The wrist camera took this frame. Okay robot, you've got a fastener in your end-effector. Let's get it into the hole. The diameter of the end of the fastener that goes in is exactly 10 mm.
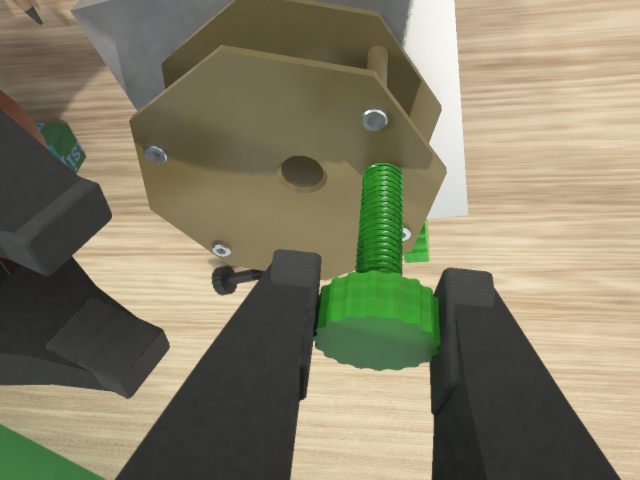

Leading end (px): (382, 176)
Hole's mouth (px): (301, 175)
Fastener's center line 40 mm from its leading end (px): (376, 324)
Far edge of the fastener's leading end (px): (380, 189)
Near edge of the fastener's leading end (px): (385, 162)
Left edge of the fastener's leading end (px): (363, 174)
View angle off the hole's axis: 45°
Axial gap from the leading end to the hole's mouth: 1.6 mm
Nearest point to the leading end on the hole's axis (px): (300, 179)
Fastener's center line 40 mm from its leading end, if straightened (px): (377, 321)
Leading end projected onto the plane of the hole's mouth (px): (383, 171)
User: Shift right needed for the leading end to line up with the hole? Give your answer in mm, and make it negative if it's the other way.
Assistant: -20.1
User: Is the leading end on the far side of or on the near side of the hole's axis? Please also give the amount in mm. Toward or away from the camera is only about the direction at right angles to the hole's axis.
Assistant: Near side, 4.1 mm
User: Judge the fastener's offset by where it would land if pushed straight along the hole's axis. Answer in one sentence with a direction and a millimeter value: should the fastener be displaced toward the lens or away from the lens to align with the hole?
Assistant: It should be displaced 4.1 mm away from the lens.
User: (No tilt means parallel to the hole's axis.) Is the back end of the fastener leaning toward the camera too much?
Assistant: No
